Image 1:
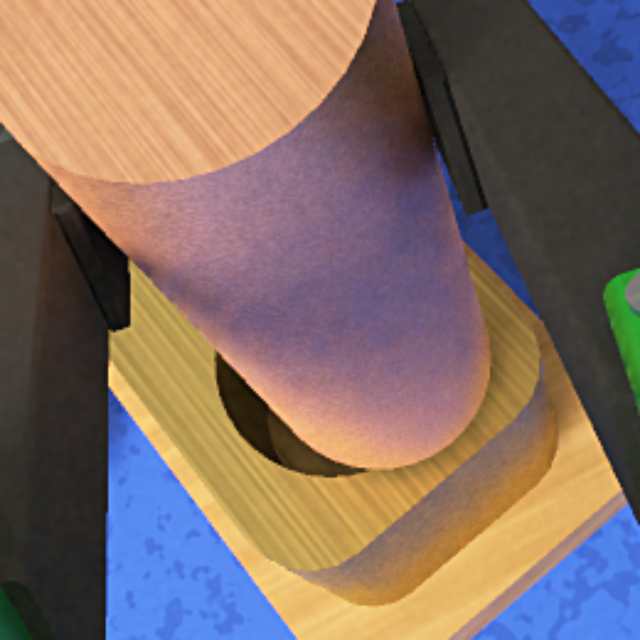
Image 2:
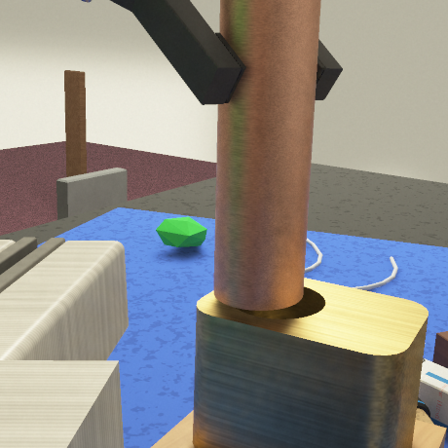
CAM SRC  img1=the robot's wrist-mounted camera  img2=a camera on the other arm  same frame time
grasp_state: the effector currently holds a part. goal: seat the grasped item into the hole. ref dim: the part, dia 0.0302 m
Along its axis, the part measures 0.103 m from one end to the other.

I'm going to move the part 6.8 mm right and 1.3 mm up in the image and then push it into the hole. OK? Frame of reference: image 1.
Not yet. That move goes the wrong way. Shift the part 6.8 mm left and 1.3 mm up in the image. Then push it straight in.
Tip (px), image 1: (375,356)
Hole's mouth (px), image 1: (329,356)
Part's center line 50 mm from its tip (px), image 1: (306,233)
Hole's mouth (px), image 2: (277,299)
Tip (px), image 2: (258,292)
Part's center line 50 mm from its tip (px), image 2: (264,146)
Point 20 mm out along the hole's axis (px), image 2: (281,243)
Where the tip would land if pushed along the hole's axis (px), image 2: (258,300)
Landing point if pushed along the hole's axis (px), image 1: (379,361)
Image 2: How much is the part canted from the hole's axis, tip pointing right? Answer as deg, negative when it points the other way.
1
